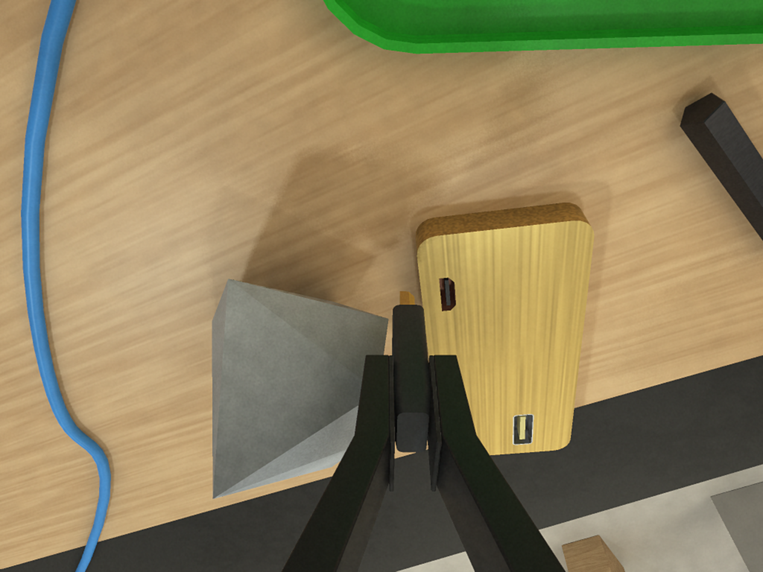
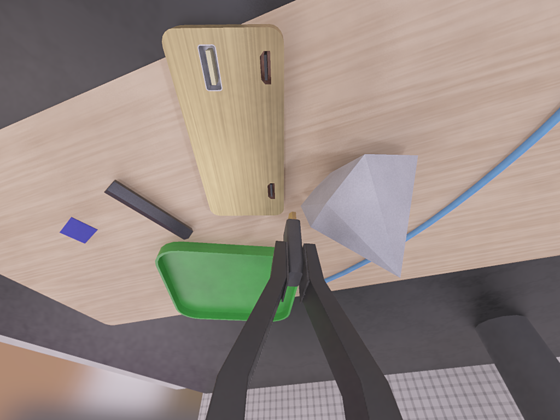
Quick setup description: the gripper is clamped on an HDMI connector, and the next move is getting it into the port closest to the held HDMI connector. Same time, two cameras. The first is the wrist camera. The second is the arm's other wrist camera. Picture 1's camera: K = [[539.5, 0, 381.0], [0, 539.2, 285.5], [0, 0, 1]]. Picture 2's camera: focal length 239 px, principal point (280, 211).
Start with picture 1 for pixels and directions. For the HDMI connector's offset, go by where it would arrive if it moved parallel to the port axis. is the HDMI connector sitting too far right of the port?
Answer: no
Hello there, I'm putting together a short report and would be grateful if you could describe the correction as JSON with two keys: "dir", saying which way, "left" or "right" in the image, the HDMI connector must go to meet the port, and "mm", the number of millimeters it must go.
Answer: {"dir": "right", "mm": 14.0}
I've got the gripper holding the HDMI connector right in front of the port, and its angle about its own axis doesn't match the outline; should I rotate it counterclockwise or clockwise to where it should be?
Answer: Rotate it 8° counterclockwise.
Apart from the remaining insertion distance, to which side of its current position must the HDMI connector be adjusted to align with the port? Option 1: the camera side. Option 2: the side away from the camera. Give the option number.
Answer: 2
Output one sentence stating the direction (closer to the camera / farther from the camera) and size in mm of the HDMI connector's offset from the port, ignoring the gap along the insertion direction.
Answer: The HDMI connector is 10.1 mm closer to the camera.
